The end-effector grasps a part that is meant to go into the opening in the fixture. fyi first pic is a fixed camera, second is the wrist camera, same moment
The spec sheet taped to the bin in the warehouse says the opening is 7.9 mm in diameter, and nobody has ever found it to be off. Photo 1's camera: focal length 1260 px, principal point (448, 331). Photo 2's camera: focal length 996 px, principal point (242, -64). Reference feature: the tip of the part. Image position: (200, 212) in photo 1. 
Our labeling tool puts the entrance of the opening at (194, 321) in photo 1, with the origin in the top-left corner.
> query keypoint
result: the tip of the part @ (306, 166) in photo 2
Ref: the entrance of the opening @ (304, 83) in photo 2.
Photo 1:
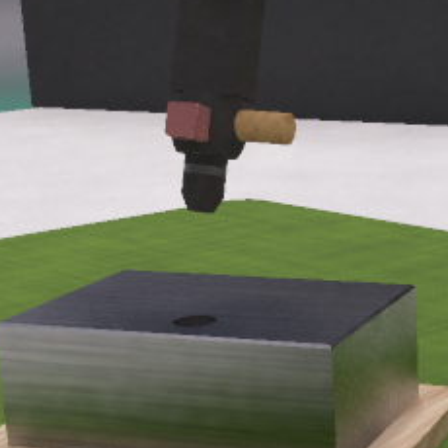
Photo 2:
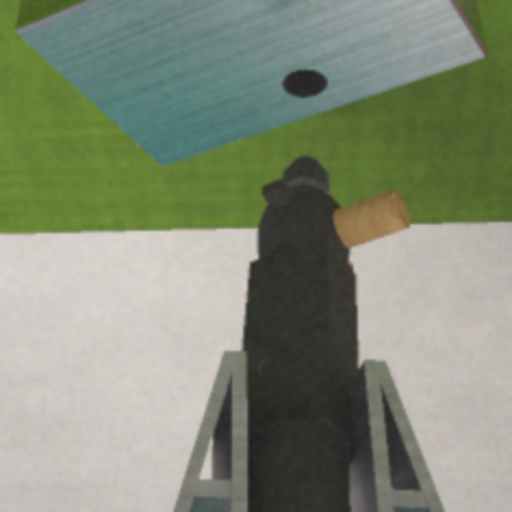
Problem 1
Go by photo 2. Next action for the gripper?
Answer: Tilt the part's rear end 3 degrees right and 15 degrees farther from the camera, pivoting on its tip. Move the part 0.6 mm right and 3.6 mm farther from the camera. Then slide it straight in.
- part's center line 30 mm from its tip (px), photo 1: (218, 43)
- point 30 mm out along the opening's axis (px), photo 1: (181, 154)
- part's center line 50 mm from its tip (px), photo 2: (296, 467)
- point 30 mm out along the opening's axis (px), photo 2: (313, 240)
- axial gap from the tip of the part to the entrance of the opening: 19.2 mm
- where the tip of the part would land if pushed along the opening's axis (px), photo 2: (300, 70)
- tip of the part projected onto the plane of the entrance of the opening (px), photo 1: (208, 316)
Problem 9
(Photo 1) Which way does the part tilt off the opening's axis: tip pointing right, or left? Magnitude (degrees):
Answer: left, 10 degrees
